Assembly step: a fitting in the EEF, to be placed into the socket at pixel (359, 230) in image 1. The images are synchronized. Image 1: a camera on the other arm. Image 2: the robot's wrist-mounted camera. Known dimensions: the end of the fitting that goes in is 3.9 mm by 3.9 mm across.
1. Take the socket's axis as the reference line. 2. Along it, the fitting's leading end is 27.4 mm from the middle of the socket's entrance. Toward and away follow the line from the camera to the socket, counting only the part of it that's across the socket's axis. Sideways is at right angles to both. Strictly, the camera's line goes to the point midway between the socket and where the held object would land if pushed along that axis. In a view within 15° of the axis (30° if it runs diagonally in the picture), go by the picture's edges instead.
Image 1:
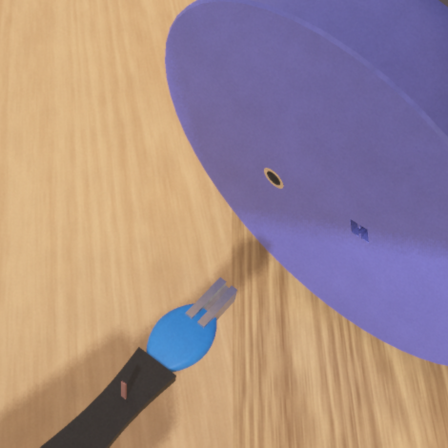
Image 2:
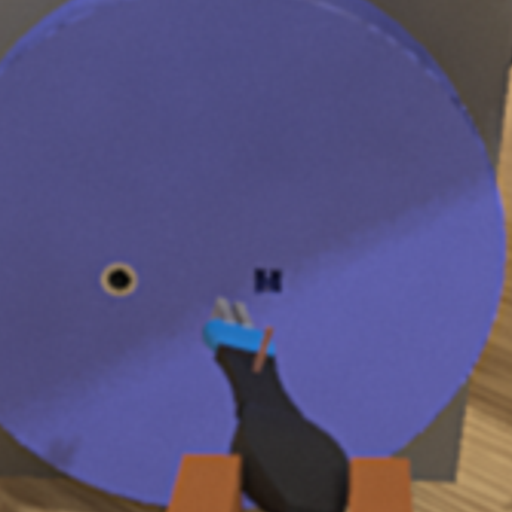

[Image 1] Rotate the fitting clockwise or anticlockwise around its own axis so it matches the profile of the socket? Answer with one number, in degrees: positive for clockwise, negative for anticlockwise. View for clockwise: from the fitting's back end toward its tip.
-17
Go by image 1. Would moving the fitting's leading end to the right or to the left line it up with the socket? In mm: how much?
9.8 mm right
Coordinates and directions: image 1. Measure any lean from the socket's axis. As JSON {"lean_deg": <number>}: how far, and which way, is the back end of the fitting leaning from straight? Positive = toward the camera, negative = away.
{"lean_deg": 11}
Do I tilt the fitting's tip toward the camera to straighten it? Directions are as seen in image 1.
Yes.
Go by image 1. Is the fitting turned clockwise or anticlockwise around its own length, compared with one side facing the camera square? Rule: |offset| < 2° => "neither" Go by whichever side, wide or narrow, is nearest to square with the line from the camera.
anticlockwise
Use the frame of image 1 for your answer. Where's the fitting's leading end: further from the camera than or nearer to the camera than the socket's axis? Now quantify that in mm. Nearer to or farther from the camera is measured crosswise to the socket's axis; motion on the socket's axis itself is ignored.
3.6 mm nearer
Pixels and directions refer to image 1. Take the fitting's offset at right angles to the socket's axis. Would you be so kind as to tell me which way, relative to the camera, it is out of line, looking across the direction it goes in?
Toward the camera
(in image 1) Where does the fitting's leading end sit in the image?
(227, 288)
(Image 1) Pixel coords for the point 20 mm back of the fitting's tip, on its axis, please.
(145, 376)
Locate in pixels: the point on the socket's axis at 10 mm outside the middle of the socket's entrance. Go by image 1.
(326, 264)
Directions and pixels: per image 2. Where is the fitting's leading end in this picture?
(226, 313)
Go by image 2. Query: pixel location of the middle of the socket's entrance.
(268, 281)
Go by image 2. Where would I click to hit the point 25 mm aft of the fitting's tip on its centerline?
(254, 380)
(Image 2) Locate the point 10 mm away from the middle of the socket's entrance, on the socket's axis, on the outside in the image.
(269, 309)
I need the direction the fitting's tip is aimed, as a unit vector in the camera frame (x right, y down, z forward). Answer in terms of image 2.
[-0.25, -0.46, 0.85]
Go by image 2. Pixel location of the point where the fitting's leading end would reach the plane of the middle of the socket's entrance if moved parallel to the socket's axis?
(227, 235)
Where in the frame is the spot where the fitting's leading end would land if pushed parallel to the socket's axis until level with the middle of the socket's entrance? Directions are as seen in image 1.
(329, 190)
